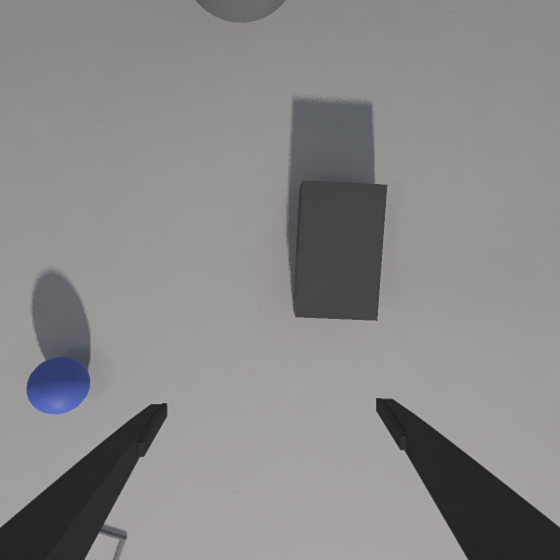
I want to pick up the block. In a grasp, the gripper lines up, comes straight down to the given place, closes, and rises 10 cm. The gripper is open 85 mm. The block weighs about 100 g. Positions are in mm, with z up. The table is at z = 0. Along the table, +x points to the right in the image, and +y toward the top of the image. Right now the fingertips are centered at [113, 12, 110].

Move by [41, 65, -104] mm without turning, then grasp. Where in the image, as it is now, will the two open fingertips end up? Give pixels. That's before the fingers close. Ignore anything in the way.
[268, 245] and [399, 243]

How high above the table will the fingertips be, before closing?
6 mm

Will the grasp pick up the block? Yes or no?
Yes
